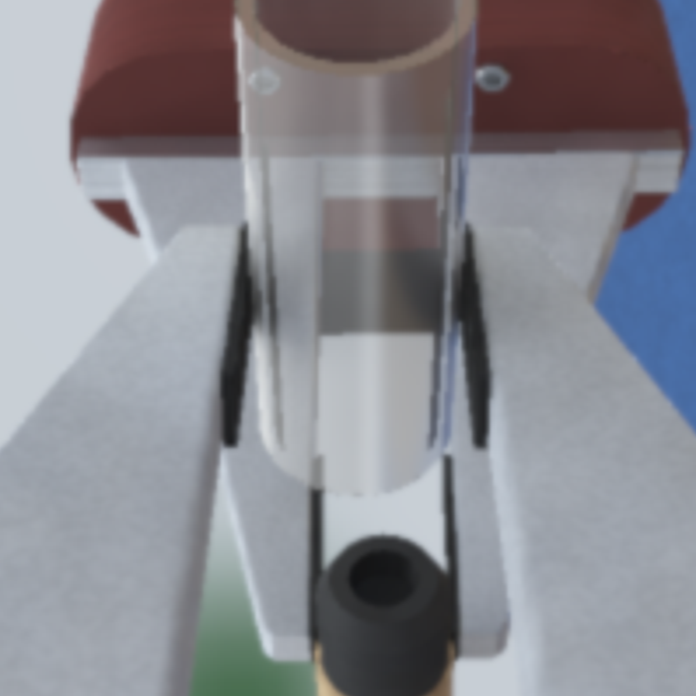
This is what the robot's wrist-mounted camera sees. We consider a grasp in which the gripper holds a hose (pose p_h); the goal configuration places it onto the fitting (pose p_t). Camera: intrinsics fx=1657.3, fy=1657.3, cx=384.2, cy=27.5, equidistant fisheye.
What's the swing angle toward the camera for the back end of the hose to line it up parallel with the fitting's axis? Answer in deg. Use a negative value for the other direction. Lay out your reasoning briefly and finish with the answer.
If it were straight, the hose would be seen about 39° from end-on
It's seen about 39° from end-on
Its back end leans 39 - 39 = 0°
Answer: 0

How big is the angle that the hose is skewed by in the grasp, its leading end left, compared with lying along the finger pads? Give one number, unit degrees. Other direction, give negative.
0

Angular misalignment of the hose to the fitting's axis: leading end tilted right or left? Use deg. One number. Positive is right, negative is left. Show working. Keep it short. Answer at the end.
Leading end at (356, 421)
30 mm back along its center line: (356, 188)
If it were straight, that would be at (348, 189)
The difference has a component of 7.6 px right
At about 12.34 px/mm, that's 7.6 / 12.34 = 0.6 mm
Its back end leans asin(0.6 / 30) = 1° that way, so its leading end points left
Answer: -1

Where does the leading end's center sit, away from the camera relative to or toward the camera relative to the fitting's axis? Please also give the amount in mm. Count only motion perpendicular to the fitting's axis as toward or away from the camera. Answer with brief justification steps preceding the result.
Leading end at (356, 421), fitting at (383, 578)
Gap along the axis ≈ 28.1 mm
Pushed straight on, it lands at (362, 583)
Its miss has a component of 5.1 px toward the camera
Scale that way ≈ 7.73 px/mm
Offset = 5.1 / 7.73 = 0.7 mm
Answer: toward, 0.7 mm

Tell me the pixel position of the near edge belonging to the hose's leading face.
(358, 497)

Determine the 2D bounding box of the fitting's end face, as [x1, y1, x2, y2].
[329, 534, 437, 623]

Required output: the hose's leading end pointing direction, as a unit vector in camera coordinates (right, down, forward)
[-0.01, 0.79, 0.61]

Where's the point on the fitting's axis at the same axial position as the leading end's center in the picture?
(380, 415)

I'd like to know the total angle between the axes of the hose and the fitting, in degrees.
1°
